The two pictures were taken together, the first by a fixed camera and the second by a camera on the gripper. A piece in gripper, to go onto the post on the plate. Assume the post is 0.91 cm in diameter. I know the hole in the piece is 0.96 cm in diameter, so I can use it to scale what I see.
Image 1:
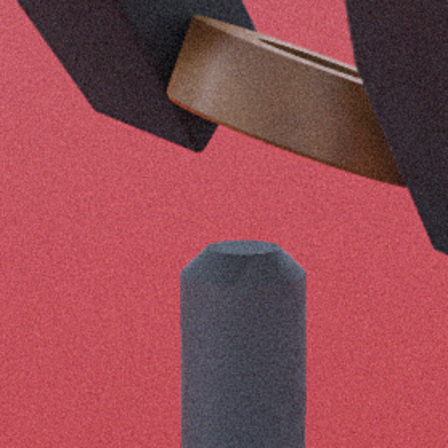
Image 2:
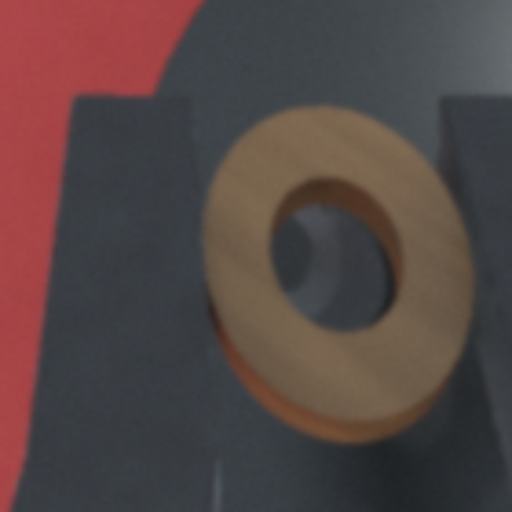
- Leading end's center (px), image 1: [295, 142]
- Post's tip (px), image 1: [243, 247]
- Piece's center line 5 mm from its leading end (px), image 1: [319, 74]
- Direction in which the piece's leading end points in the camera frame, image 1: [-0.34, 0.93, 0.16]
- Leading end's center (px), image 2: [330, 278]
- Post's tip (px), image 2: [280, 251]
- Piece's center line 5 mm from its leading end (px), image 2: [335, 255]
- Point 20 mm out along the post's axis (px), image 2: [220, 227]
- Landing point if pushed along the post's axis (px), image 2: [350, 286]
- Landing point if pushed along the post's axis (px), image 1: [295, 259]
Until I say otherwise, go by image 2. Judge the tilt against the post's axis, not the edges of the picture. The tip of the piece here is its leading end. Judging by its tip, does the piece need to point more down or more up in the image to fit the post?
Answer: up
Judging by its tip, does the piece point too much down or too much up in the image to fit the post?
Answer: down
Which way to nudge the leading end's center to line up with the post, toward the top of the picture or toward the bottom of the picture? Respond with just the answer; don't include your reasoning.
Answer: Up
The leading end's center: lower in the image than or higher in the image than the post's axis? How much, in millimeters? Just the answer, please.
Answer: Lower, 2.4 mm
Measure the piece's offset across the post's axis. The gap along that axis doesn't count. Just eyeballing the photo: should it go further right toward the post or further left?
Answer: It should go further left.
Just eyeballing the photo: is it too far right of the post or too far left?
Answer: It's too far right.
